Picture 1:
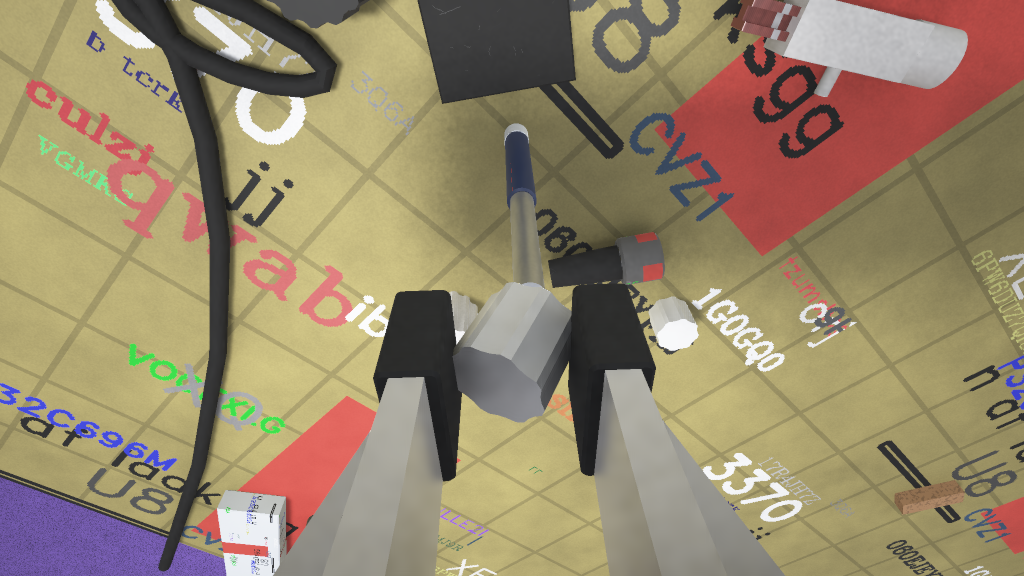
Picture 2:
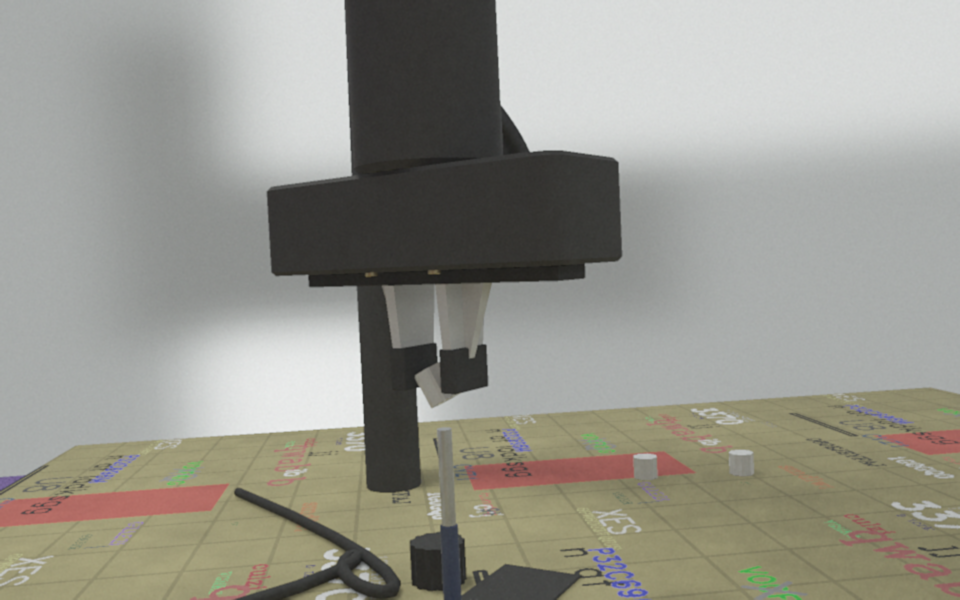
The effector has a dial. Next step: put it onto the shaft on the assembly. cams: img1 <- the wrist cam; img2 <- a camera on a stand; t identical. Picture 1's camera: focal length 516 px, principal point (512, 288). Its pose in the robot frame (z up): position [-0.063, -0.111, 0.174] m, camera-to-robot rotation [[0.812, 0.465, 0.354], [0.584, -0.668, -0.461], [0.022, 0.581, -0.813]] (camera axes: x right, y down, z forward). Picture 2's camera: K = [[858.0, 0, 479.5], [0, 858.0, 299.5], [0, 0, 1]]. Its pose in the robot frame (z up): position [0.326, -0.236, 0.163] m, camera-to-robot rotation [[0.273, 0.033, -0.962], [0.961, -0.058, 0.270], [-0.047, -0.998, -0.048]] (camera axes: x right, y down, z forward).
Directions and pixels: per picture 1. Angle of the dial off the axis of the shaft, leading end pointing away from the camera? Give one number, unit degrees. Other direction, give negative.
-6.2
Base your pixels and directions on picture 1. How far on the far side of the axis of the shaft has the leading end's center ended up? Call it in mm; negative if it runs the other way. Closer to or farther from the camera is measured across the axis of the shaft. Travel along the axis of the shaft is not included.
-3.7
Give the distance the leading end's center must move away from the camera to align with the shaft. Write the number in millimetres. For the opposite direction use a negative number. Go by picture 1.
3.7
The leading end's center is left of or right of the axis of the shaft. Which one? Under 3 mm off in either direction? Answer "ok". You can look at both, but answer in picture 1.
ok
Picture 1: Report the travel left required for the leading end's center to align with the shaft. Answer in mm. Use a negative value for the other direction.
0.4
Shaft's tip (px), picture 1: (529, 295)
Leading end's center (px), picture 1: (534, 319)
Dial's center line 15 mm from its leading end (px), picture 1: (495, 384)
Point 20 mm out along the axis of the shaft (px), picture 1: (535, 367)
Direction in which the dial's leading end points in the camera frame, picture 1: [0.42, -0.63, 0.65]
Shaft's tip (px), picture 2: (444, 428)
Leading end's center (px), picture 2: (448, 399)
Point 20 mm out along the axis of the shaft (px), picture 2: (441, 381)
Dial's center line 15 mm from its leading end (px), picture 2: (432, 368)
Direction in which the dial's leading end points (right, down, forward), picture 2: [0.47, 0.87, -0.13]
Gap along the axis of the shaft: 11.9 mm
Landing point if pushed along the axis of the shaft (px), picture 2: (450, 427)
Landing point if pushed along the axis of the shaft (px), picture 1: (530, 279)
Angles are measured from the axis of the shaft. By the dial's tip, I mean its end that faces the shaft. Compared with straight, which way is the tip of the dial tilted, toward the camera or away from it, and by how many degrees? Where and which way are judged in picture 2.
Toward the camera, 12.0°
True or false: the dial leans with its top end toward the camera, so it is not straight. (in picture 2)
False
